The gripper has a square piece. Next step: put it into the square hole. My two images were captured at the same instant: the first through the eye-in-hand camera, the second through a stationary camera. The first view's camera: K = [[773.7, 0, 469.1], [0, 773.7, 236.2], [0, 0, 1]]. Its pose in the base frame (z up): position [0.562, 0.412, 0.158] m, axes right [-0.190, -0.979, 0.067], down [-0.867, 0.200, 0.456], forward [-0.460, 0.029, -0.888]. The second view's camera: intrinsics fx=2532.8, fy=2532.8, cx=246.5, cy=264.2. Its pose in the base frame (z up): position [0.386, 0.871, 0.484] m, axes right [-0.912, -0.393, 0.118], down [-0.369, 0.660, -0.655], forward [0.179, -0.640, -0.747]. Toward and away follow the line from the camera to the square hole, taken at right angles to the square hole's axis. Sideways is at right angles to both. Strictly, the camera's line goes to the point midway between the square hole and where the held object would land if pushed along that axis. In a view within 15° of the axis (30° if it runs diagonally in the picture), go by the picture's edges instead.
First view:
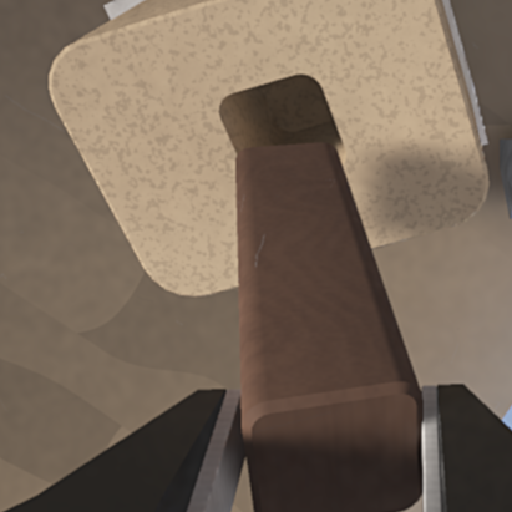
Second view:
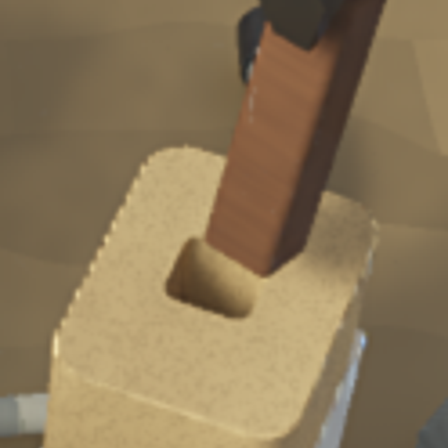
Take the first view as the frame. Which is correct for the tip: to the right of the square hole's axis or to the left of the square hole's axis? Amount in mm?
right, 5.6 mm

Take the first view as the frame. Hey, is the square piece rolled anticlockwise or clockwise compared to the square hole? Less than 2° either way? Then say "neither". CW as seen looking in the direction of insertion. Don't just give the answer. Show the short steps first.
Across its tip, its midline runs from (244, 193) to (335, 186)
Matched to the square hole, that would run from (247, 205) to (332, 174)
So it's rolled about 17° clockwise
So: clockwise

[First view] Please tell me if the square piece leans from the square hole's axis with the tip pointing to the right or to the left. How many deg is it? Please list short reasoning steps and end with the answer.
Tip at (290, 189)
50 mm back along its center line: (312, 313)
If it were straight, that would be at (246, 317)
The difference has a component of 59.9 px to the right
At about 6.43 px/mm, that's 59.9 / 6.43 = 9.3 mm
Its back end leans asin(9.3 / 50) = 11° that way, so its tip points to the left
So: left, 11°

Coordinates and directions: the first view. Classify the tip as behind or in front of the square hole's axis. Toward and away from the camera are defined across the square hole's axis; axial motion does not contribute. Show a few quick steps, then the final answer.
The first view: tip at (290, 189), square hole at (283, 133)
The second view: tip at (253, 245), square hole at (217, 277)
Let g be the gap along the axis, d the offset away from the first view's camera, and s the offset to the right in the first view
s ≈ 5.6 mm
In the first view it looks 10.4 mm out along the axis: 0.37 g + 0.93 d - 0.04 s = 10.4
In the second view it looks 9.6 mm out along the axis: 0.66 g - 0.6 d + 0.46 s = 9.6
Solving: g = 15.4 mm, d = 5.3 mm
So: behind

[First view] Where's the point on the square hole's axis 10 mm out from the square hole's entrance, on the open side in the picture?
(277, 149)

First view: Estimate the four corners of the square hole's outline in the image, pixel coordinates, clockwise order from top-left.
(211, 99), (315, 68), (352, 166), (254, 194)

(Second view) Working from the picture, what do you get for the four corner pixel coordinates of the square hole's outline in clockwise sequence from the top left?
(189, 231), (276, 260), (246, 324), (158, 295)

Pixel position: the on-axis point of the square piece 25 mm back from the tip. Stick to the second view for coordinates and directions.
(277, 169)

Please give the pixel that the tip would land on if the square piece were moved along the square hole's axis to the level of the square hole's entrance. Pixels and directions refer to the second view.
(246, 284)

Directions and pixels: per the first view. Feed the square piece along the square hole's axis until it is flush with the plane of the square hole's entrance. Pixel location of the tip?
(299, 163)

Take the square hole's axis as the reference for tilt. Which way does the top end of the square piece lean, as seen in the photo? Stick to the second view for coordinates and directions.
Right

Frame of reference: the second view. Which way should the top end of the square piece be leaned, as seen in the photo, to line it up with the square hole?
Left
